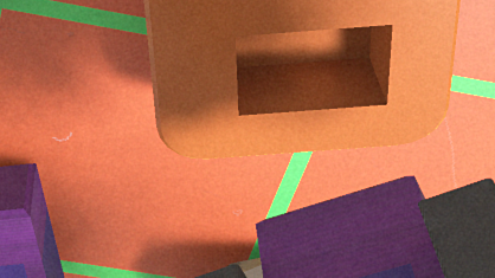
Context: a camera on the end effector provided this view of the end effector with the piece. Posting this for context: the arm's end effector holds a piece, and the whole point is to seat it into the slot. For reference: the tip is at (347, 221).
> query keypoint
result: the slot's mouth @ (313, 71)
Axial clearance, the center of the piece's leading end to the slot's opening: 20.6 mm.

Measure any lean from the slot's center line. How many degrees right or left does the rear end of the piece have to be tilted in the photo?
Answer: 2° right.
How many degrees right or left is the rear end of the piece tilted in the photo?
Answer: 2° left.
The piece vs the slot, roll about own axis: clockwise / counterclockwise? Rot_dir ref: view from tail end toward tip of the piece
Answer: counterclockwise
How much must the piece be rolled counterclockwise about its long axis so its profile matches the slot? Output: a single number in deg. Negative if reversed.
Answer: -21
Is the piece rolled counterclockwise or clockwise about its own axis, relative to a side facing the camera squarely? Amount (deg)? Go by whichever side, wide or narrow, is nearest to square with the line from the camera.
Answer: counterclockwise, 10°
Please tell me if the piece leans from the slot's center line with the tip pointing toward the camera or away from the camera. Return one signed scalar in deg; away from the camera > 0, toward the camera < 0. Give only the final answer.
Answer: -7
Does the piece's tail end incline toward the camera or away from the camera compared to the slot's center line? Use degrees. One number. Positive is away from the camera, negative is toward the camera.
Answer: 7
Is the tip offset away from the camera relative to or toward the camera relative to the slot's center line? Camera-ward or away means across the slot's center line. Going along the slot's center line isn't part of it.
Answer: away
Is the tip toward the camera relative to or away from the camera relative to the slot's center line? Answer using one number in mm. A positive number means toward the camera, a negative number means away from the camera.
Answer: -4.1
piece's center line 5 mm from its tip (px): (357, 262)
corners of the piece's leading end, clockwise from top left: (265, 218), (405, 175), (429, 223), (294, 262)
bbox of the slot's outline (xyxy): [235, 24, 392, 115]
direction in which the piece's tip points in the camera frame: [-0.01, -0.62, 0.79]
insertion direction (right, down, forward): [0.00, -0.51, 0.86]
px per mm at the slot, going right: 8.2
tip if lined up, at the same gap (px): (347, 193)
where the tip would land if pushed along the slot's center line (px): (313, 97)
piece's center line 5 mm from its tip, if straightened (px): (357, 258)
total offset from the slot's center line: 4.2 mm
